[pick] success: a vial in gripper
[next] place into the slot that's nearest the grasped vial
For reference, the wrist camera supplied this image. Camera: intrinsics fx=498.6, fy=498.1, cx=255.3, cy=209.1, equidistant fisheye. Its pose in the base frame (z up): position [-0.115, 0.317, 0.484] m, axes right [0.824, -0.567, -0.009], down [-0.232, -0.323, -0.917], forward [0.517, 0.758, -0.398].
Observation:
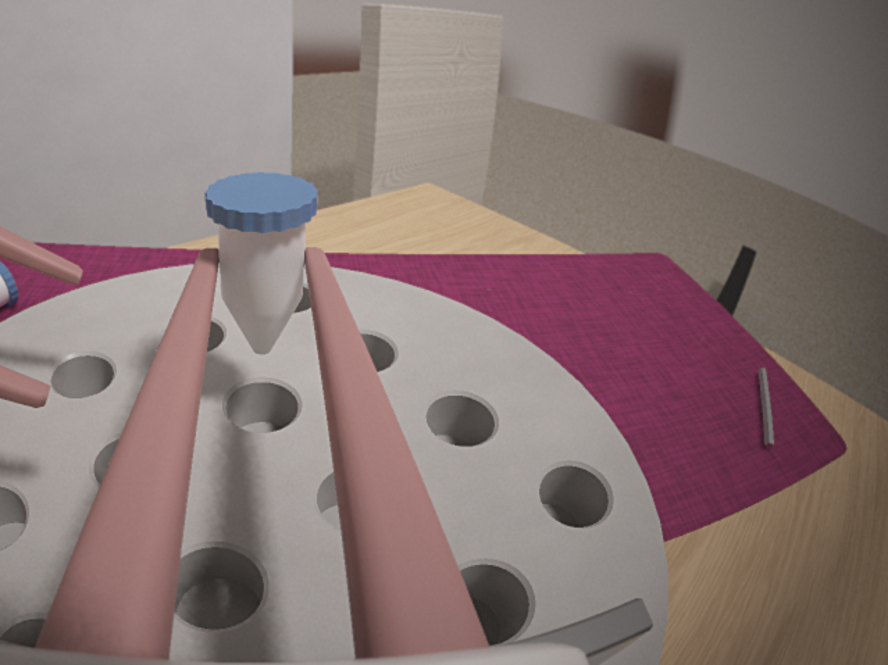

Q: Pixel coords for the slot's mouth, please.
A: (262, 403)
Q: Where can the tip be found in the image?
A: (262, 348)
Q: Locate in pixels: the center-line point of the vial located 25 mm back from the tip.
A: (261, 289)
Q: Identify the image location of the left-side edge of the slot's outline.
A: (225, 403)
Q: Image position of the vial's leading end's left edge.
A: (252, 348)
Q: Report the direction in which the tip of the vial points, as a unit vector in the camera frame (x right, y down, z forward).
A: [0.01, 0.92, 0.40]
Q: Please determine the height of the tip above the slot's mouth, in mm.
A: 27.5 mm
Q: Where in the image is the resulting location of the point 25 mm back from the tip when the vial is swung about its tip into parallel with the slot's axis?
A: (261, 289)
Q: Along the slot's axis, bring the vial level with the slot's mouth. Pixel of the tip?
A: (262, 402)
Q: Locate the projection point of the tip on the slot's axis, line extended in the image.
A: (262, 349)
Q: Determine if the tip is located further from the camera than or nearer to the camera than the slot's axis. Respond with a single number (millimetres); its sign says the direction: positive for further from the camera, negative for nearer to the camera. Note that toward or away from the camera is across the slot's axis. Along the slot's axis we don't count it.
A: 0.5
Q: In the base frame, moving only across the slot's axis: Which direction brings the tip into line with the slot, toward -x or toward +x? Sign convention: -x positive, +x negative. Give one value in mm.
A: 0.3
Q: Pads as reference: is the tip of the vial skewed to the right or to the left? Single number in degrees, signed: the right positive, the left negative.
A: 0
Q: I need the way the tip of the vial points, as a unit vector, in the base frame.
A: [0.00, 0.00, -1.00]
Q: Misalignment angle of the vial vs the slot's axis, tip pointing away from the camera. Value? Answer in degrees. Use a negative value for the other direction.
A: 0
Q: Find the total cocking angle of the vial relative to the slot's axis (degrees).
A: 0°
